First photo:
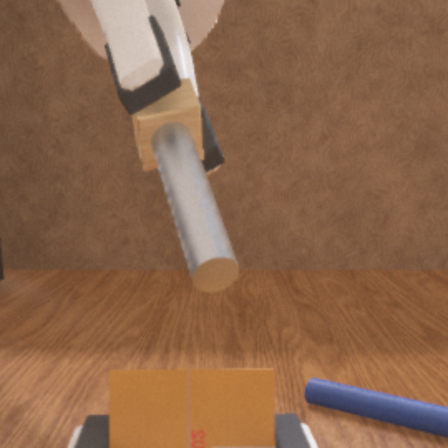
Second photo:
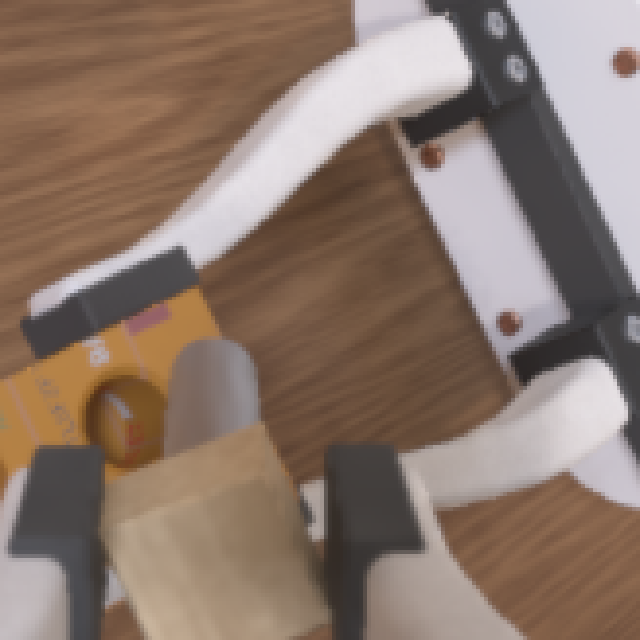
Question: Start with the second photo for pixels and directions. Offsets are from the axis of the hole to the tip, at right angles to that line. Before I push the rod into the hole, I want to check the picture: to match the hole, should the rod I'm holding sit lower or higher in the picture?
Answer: lower

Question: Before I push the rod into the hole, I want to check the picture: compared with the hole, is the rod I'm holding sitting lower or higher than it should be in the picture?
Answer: higher

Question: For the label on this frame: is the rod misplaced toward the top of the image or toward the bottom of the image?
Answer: Top

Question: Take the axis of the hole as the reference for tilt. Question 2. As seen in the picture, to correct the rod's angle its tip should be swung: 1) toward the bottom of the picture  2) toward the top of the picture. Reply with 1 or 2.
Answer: 1

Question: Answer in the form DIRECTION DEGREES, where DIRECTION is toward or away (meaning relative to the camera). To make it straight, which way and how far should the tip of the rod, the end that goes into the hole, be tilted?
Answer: toward 30

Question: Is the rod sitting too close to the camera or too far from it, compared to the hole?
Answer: Too far

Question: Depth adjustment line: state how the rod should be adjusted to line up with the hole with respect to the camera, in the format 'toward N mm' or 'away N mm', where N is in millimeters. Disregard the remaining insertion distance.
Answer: toward 2.8 mm

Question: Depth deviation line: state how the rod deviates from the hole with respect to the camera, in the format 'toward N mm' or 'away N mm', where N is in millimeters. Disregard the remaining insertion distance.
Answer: away 2.8 mm
